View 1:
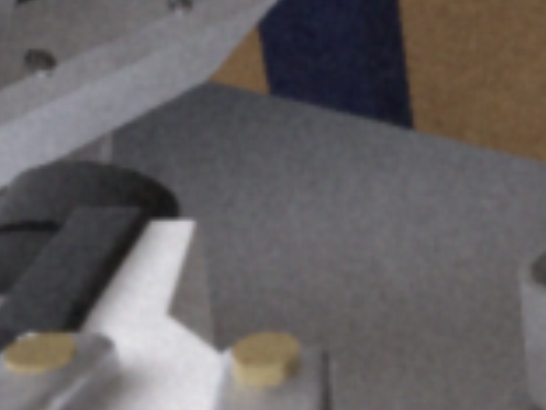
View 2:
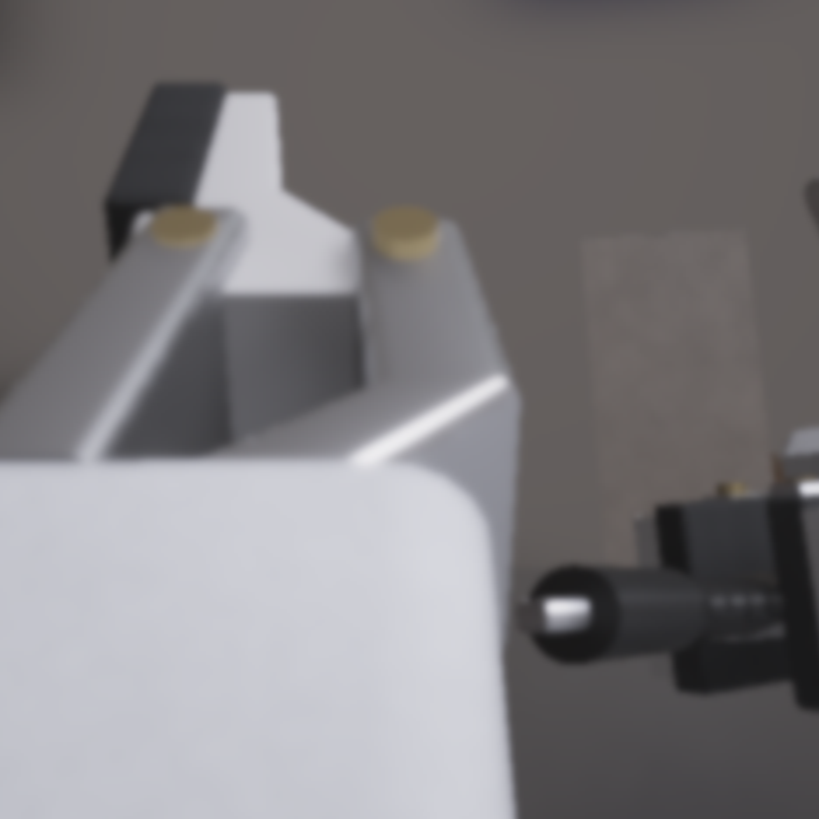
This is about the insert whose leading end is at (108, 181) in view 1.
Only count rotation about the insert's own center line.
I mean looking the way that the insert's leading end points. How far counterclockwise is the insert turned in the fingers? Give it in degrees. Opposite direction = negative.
-5

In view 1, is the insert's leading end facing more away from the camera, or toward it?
away

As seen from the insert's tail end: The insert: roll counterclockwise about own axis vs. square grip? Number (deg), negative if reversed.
-5

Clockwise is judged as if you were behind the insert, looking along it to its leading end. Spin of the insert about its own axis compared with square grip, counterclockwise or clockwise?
clockwise
